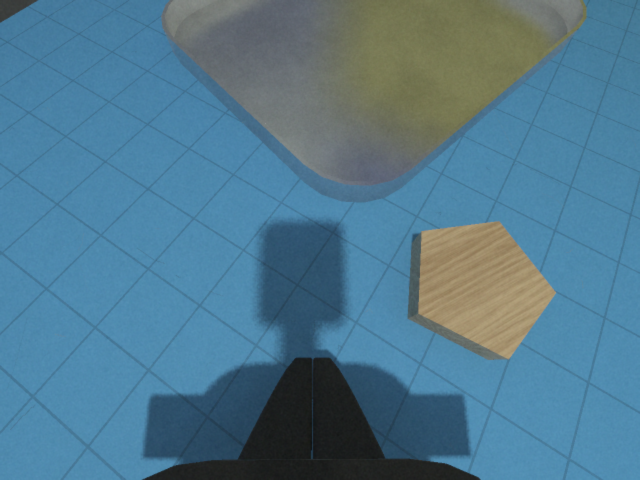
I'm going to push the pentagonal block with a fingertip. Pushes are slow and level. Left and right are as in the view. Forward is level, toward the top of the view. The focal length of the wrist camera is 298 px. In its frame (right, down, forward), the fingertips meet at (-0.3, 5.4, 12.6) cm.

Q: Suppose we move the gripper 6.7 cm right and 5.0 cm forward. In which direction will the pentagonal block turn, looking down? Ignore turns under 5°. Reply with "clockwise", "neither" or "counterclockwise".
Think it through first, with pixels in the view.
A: The push goes from (312, 369) to (451, 257).
In the view, it goes mostly right.
The center of mass is at (471, 284).
The push's line passes above the center of mass.
Pushing right, above the center of mass, turns it clockwise.
Answer: clockwise
